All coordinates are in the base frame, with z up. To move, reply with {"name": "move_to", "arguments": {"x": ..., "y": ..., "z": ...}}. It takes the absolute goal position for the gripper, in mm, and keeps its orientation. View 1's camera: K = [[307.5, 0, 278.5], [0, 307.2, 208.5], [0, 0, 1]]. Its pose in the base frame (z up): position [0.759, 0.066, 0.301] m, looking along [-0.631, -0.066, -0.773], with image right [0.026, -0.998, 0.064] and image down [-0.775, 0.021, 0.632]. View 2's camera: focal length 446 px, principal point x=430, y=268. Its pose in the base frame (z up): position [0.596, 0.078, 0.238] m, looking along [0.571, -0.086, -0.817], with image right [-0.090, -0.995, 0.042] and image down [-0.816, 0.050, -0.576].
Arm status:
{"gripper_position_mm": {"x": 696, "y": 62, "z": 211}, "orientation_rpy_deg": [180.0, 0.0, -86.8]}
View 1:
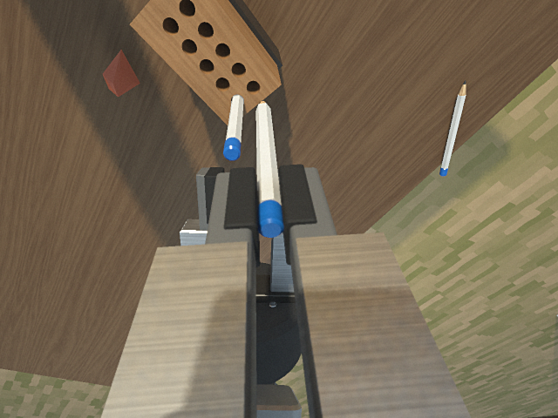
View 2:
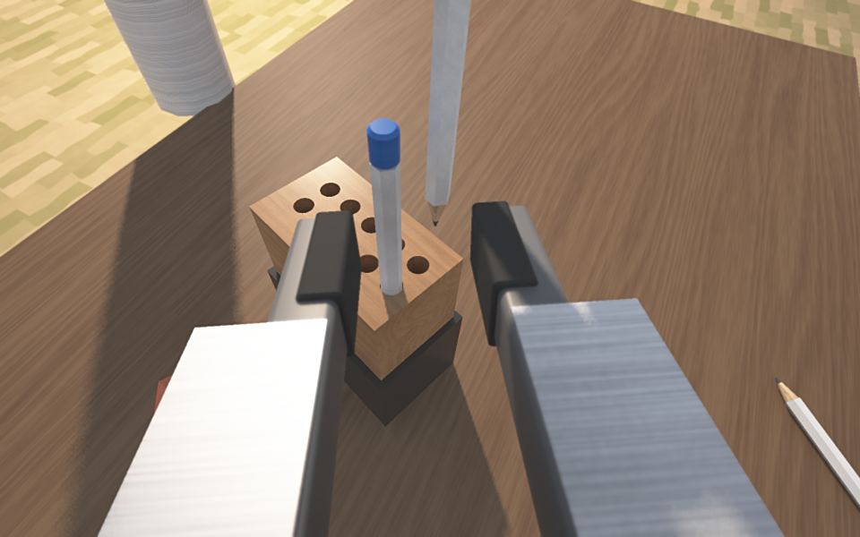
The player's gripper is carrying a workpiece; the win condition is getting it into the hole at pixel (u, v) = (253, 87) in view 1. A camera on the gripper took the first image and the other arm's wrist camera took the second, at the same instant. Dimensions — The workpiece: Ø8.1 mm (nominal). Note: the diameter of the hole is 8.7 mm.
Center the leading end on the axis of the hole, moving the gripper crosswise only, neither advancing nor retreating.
{"name": "move_to", "arguments": {"x": 696, "y": 67, "z": 211}}

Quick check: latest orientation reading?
[180.0, 0.0, -86.8]
